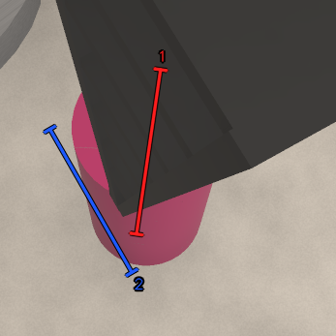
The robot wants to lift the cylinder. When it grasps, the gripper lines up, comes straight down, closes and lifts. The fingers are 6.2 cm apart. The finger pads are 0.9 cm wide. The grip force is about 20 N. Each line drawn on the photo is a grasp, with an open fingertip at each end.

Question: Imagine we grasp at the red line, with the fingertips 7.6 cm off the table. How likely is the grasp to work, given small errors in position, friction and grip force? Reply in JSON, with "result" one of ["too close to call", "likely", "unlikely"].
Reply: {"result": "likely"}
